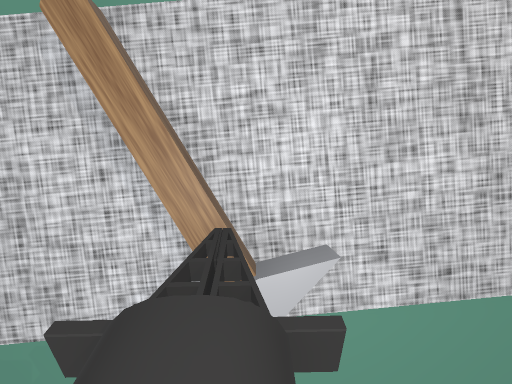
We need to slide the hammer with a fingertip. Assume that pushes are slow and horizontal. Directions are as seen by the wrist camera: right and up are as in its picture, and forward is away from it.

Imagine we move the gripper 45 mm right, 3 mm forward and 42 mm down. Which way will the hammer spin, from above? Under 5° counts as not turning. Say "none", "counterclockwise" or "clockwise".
clockwise

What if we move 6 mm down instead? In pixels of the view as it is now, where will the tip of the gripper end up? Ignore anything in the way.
(223, 241)

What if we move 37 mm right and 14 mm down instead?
(280, 255)

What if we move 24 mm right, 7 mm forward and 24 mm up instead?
(261, 195)
